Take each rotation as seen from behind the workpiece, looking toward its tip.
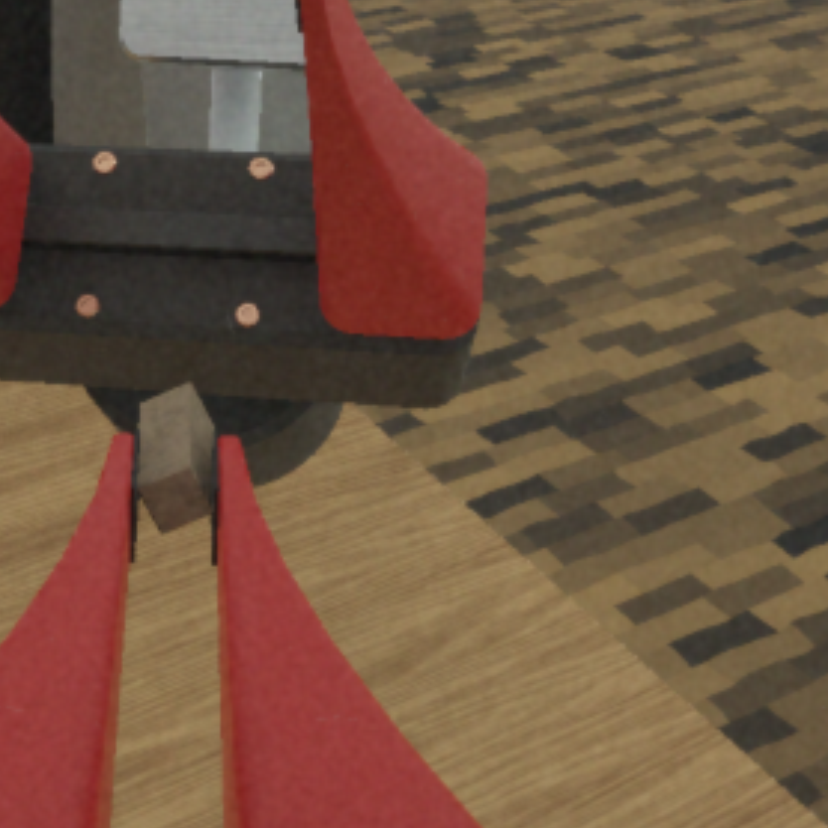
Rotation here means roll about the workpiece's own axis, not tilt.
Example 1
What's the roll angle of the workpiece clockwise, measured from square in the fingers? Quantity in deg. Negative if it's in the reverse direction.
-27

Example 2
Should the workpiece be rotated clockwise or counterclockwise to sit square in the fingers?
Clockwise
